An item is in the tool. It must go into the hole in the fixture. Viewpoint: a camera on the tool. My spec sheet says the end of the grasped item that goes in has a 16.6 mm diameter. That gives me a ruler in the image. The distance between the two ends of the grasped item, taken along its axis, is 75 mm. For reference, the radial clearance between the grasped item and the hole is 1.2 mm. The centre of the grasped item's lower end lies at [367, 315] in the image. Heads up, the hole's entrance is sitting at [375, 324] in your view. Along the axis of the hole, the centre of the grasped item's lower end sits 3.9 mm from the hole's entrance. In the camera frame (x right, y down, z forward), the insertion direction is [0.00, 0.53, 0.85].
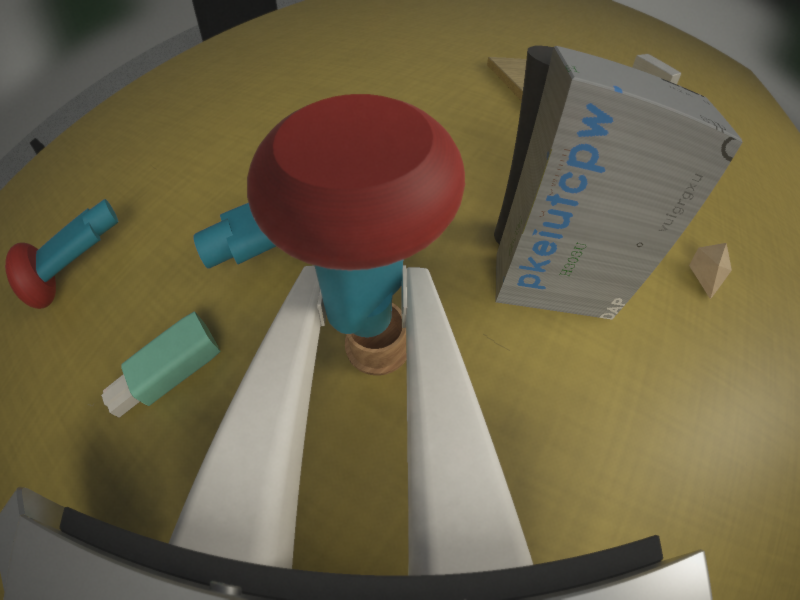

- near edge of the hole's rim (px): [378, 348]
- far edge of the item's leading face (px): [364, 295]
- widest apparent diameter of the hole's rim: 54 px
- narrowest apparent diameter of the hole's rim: 47 px
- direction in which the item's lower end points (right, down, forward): [-0.03, 0.46, 0.89]
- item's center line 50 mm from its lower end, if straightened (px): [352, 208]
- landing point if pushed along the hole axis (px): [368, 321]
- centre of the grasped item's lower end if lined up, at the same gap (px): [374, 319]
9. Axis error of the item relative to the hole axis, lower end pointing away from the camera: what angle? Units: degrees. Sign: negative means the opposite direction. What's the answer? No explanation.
5
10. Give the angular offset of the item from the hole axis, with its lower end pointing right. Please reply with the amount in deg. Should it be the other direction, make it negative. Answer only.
-1
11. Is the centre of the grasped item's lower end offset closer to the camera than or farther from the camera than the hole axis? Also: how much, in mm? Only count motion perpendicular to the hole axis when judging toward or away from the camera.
farther, 2 mm
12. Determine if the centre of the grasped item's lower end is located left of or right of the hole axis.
left
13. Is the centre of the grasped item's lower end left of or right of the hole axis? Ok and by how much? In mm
left, 2 mm
